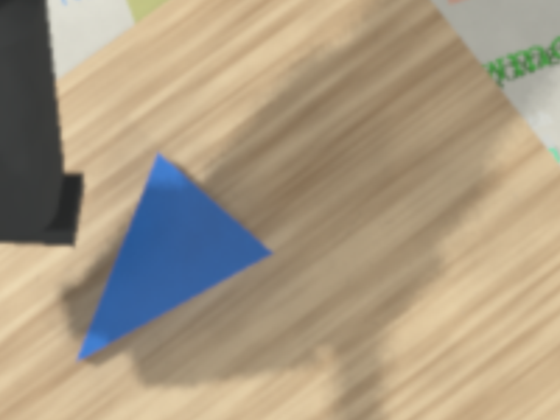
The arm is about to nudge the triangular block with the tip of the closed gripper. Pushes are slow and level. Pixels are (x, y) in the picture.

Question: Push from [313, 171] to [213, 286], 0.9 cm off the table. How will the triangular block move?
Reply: It slides, and turns clockwise by about 25° (seen from above).
